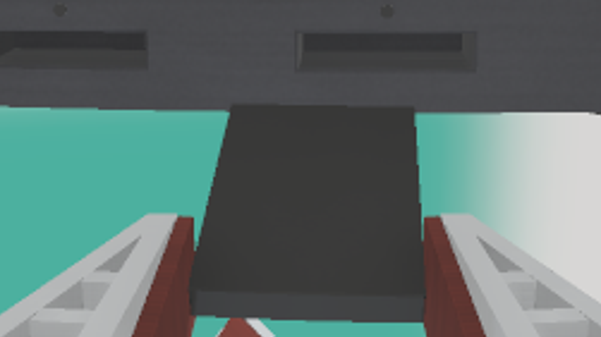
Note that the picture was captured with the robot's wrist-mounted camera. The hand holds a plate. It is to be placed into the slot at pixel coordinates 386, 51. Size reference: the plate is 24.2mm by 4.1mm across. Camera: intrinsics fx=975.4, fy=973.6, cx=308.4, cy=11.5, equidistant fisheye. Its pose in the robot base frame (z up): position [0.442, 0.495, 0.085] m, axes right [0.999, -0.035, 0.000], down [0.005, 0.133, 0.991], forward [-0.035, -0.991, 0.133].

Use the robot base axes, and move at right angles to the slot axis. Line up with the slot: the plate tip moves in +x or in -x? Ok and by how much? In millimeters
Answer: +x, 8.9 mm
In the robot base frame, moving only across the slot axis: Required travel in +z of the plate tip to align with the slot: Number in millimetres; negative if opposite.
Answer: -6.9
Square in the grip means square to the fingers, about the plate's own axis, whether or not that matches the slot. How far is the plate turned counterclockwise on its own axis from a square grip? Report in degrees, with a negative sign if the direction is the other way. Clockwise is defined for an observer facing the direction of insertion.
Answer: 1
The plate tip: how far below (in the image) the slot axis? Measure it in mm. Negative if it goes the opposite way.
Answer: 6.9
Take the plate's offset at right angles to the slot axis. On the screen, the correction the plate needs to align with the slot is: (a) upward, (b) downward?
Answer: (a) upward
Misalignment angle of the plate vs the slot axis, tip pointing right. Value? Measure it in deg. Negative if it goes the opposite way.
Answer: 1
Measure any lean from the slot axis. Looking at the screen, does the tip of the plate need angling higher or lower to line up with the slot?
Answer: Lower
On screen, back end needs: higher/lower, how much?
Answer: Higher, 18°
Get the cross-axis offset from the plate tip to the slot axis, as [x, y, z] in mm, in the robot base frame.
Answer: [8.9, 0.0, -6.9]
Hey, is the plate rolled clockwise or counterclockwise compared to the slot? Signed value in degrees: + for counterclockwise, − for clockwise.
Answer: 0
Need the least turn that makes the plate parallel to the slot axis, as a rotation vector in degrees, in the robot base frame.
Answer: [-18, 0, -1]
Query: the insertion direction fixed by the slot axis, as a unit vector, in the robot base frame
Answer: [0.00, -1.00, 0.00]
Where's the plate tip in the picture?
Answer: (322, 117)
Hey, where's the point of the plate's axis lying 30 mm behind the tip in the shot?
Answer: (309, 265)
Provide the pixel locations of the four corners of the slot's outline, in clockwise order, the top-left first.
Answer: (298, 33), (474, 34), (473, 69), (298, 68)
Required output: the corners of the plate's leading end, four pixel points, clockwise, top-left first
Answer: (231, 102), (414, 105), (413, 131), (233, 128)
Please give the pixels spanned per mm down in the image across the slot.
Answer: 6.9
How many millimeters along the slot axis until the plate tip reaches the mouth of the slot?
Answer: Unclear from nearly end-on: about 2 to 17 mm. A side view would settle it.
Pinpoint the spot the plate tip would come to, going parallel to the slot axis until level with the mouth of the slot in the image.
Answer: (324, 98)
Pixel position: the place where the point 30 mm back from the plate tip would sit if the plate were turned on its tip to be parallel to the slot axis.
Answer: (316, 186)
